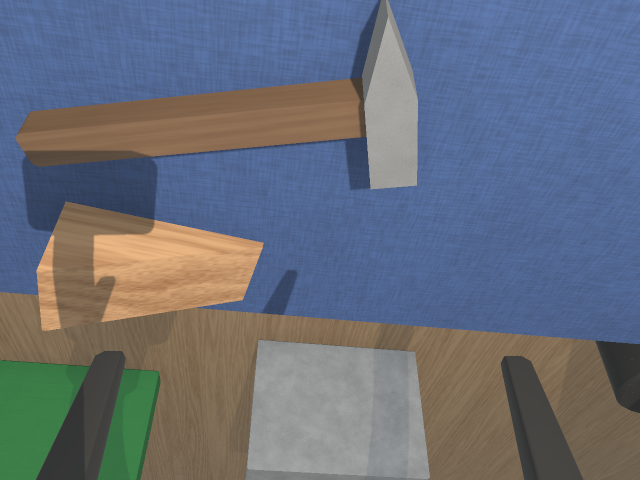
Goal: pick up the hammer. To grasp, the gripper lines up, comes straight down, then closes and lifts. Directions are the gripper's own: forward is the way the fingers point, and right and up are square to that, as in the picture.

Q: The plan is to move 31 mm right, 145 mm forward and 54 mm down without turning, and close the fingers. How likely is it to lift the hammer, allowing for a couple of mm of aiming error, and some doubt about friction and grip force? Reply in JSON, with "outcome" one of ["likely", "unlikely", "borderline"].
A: {"outcome": "borderline"}

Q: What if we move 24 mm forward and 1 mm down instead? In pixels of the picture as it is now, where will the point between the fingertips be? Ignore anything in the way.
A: (314, 276)

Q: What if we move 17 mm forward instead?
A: (314, 297)

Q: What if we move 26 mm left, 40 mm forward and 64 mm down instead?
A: (242, 346)
